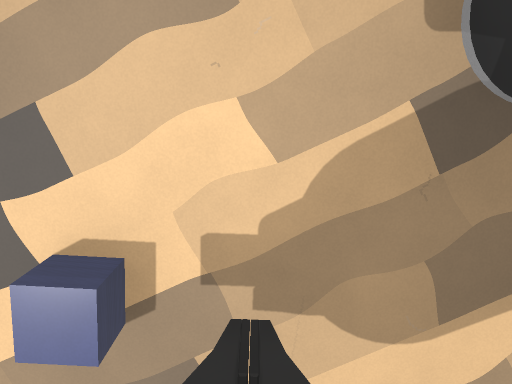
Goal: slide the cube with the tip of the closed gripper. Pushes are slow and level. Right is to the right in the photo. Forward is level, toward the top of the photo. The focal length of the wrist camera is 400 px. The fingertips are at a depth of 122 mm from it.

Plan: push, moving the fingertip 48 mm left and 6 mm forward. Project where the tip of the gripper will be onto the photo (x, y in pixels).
[89, 311]

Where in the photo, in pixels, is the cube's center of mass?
[73, 306]

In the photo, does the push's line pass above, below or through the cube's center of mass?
Through it

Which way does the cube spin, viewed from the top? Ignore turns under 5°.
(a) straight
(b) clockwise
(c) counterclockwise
a

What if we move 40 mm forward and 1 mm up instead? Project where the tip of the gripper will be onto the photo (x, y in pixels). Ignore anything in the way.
[249, 202]

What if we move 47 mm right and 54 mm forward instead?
[417, 153]

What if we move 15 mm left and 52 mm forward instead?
[196, 159]
